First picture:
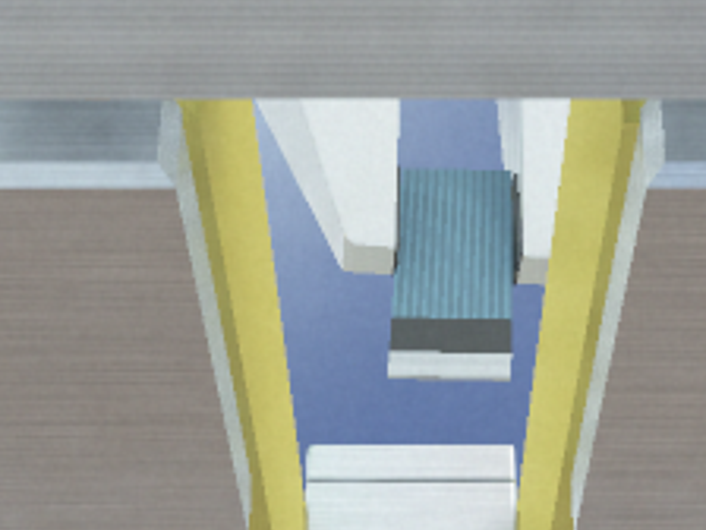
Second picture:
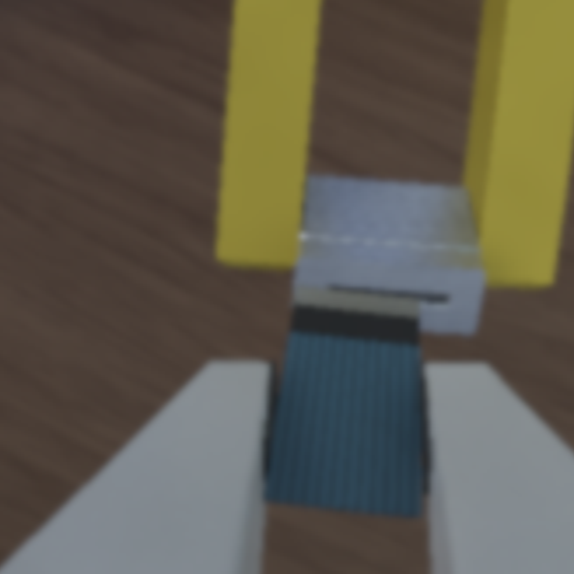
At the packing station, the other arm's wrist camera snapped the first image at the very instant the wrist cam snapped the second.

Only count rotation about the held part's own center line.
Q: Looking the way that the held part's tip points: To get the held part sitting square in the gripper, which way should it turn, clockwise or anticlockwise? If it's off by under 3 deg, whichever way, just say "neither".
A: Anticlockwise
